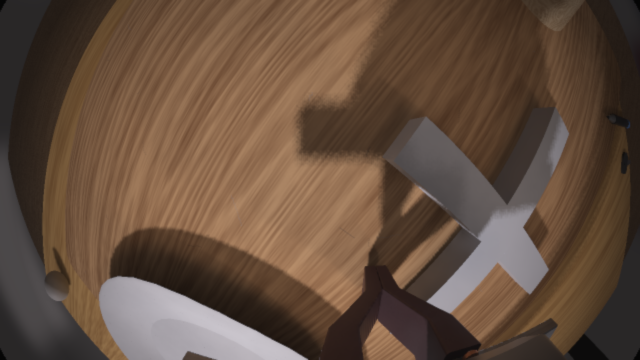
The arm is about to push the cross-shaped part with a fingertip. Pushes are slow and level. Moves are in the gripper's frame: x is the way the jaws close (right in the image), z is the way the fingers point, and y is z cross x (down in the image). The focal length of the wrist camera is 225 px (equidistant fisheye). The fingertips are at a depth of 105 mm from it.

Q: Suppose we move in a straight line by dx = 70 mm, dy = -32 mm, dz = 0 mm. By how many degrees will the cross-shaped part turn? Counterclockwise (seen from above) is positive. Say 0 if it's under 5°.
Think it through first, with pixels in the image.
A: The push goes from [373, 282] to [496, 218].
In the image, it goes mostly right.
The center of mass is at [493, 227]. Projected to the push's height, it's at [488, 224].
The push's line passes through the center of mass.
Pushing right, through the center of mass, slides it with almost no turn.
Answer: 0

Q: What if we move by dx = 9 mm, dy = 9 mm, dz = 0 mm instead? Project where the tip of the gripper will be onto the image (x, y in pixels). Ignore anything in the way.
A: [387, 294]
